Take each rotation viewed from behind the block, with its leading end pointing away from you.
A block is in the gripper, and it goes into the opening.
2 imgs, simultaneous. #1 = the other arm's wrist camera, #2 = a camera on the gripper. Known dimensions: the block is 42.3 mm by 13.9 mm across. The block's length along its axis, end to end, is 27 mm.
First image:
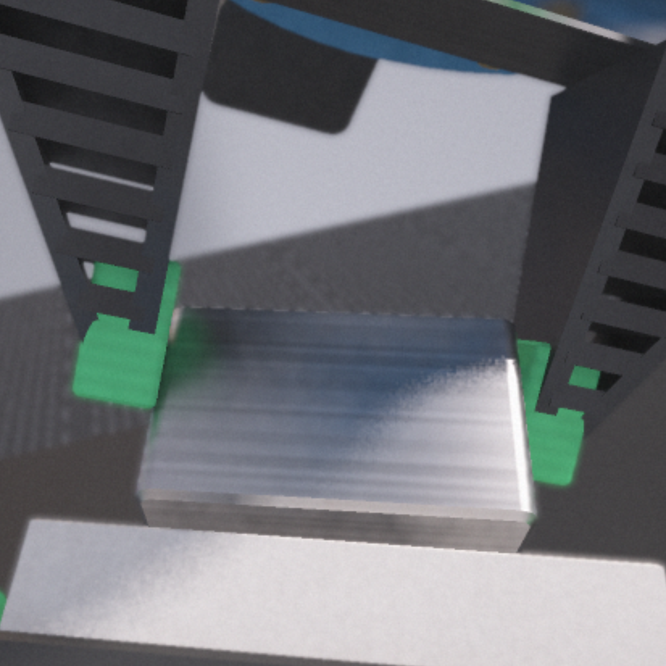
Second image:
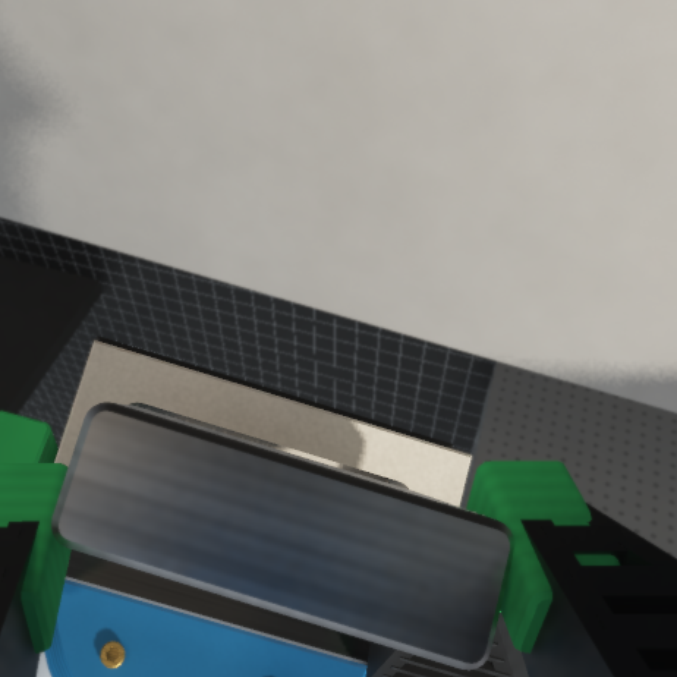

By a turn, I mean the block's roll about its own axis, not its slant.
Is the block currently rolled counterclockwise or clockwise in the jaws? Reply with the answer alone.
clockwise
